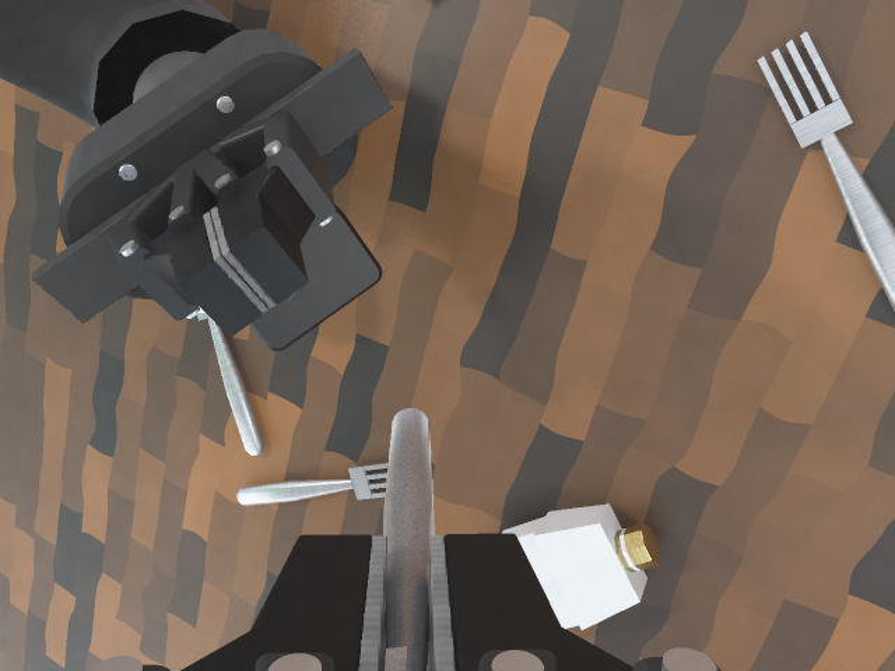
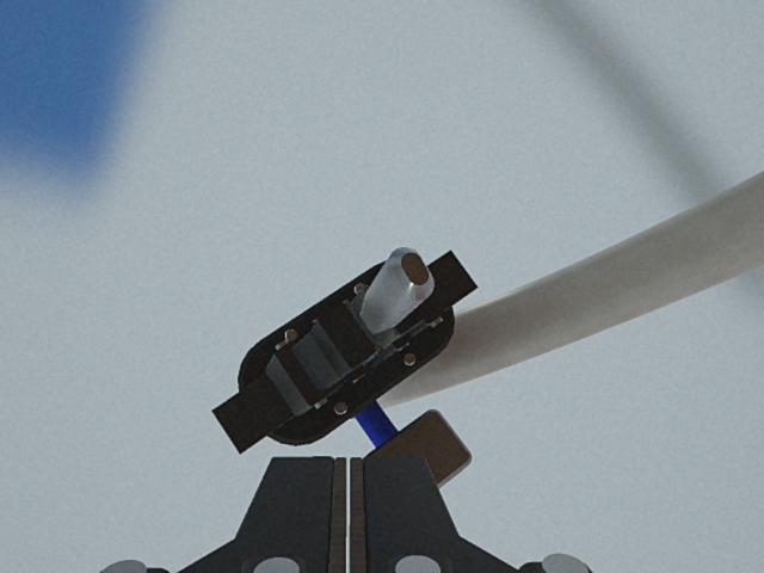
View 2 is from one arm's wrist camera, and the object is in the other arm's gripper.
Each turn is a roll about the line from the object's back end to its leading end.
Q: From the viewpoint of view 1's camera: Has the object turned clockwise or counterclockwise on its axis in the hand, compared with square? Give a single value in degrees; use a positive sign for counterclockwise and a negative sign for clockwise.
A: 6

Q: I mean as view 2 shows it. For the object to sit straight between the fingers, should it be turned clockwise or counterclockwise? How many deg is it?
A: Counterclockwise, 6°

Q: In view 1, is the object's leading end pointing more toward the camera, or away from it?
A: Away

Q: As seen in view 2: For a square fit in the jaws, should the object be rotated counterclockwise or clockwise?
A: Counterclockwise

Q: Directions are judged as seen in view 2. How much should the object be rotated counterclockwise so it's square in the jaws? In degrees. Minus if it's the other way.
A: 6
